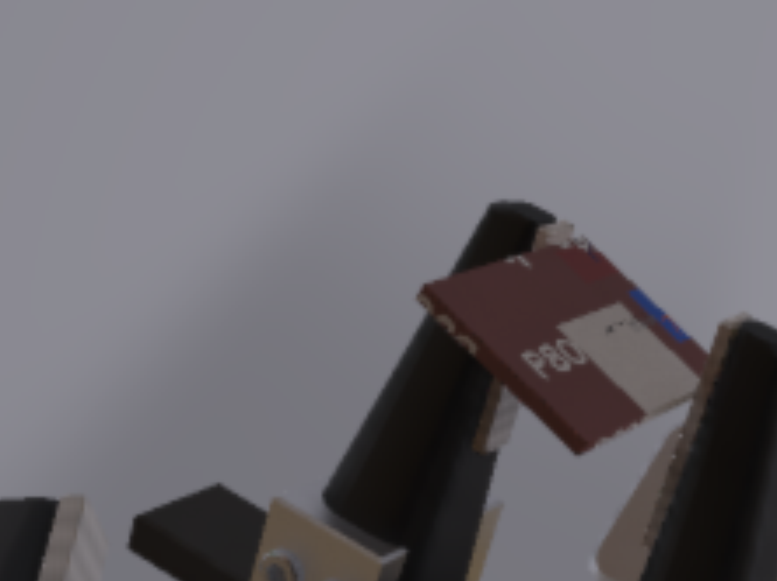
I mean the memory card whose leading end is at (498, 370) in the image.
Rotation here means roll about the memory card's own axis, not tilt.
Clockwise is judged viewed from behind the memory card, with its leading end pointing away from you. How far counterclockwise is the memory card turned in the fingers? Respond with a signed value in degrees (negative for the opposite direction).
+17
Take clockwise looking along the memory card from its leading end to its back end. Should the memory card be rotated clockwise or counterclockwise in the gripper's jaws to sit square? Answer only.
Counterclockwise
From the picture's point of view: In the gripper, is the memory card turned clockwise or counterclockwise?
Clockwise
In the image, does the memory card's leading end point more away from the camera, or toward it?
Toward
